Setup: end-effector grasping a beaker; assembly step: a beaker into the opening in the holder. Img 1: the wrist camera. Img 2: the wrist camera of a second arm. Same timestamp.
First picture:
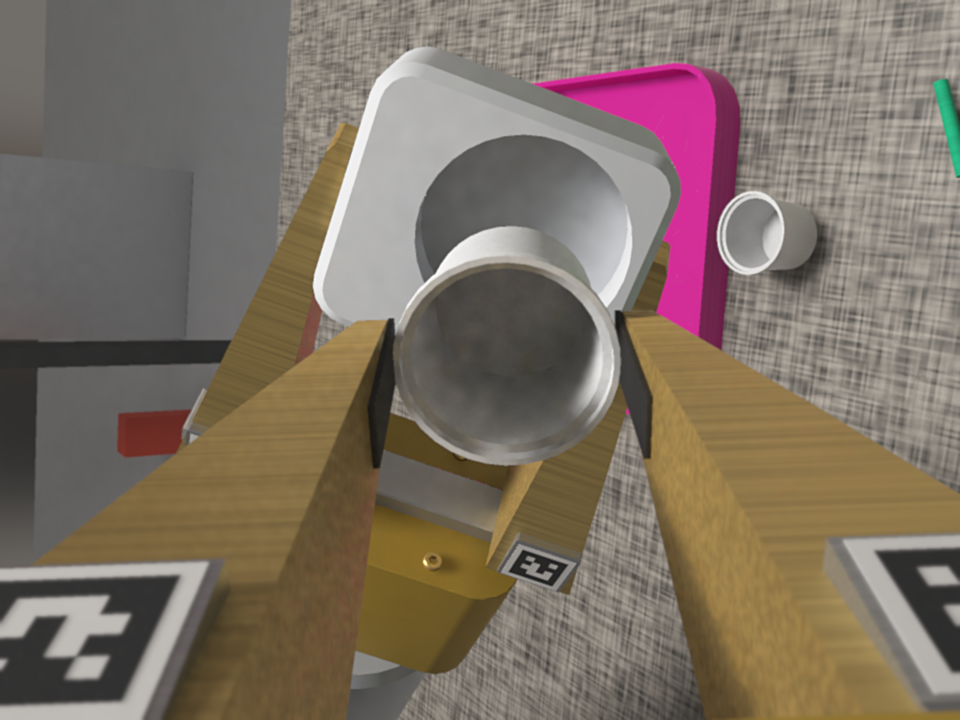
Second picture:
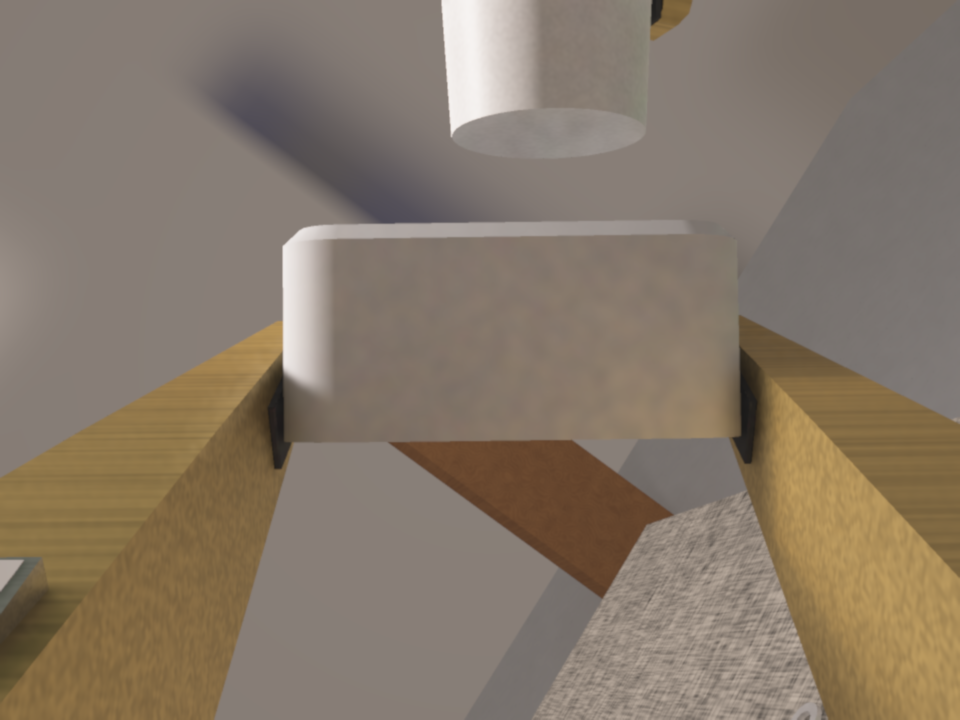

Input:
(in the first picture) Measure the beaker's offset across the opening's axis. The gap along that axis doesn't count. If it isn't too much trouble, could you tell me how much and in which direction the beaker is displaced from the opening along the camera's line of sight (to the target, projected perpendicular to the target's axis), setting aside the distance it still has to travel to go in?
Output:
6.2 mm away from the camera

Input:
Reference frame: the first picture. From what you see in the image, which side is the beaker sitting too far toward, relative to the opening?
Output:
The left

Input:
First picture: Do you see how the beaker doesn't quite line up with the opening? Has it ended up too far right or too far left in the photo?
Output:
It's ended up too far left.

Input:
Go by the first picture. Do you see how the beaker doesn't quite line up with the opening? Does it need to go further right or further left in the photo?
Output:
It needs to go further right.
